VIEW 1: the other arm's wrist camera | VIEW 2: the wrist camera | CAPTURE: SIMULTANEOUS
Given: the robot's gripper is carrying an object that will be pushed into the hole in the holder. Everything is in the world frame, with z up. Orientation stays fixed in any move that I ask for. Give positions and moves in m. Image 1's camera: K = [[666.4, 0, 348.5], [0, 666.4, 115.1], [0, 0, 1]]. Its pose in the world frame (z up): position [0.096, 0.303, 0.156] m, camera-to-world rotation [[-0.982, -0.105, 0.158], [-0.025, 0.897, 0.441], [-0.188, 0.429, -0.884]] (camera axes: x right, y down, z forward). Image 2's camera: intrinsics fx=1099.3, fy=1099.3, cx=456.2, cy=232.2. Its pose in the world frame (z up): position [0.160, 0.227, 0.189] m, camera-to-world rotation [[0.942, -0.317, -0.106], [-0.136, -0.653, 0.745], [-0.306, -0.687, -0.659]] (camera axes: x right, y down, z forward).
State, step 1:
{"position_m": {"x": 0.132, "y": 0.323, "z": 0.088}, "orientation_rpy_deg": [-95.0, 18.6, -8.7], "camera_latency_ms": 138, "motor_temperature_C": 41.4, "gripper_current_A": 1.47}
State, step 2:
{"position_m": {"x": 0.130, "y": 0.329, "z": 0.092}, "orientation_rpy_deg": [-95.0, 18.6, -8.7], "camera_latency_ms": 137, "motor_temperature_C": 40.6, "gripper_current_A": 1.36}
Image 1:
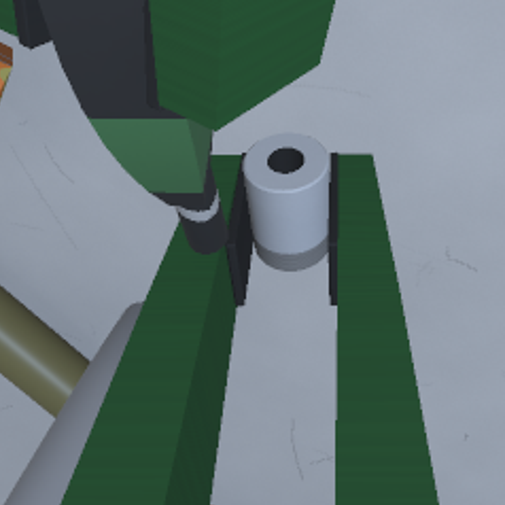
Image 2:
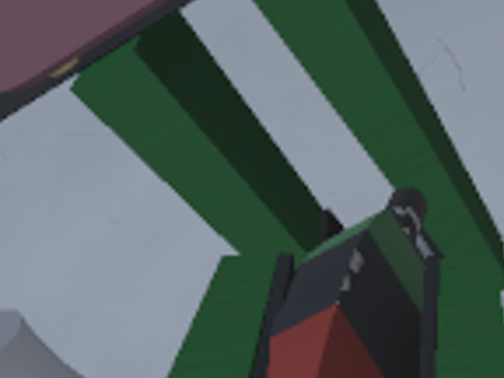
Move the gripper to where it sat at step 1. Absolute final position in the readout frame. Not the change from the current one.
{"x": 0.132, "y": 0.323, "z": 0.088}

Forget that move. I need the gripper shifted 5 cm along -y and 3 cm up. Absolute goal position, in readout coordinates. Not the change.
{"x": 0.130, "y": 0.279, "z": 0.122}

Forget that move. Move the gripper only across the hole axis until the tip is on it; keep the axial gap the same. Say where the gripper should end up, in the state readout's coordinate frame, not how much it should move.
{"x": 0.123, "y": 0.324, "z": 0.071}
